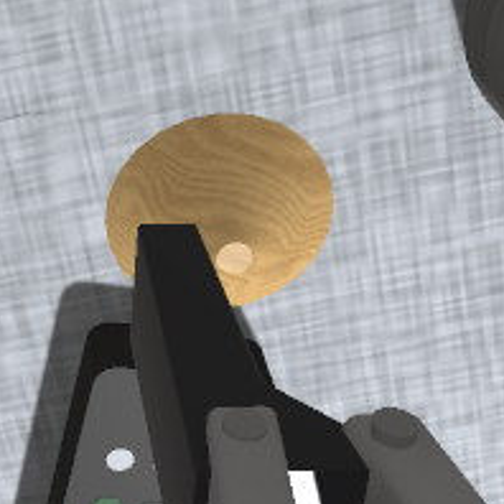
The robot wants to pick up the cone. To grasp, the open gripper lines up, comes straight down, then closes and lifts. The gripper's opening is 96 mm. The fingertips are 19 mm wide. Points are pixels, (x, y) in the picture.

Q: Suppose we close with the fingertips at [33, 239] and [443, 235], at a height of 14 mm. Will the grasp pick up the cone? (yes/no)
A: no
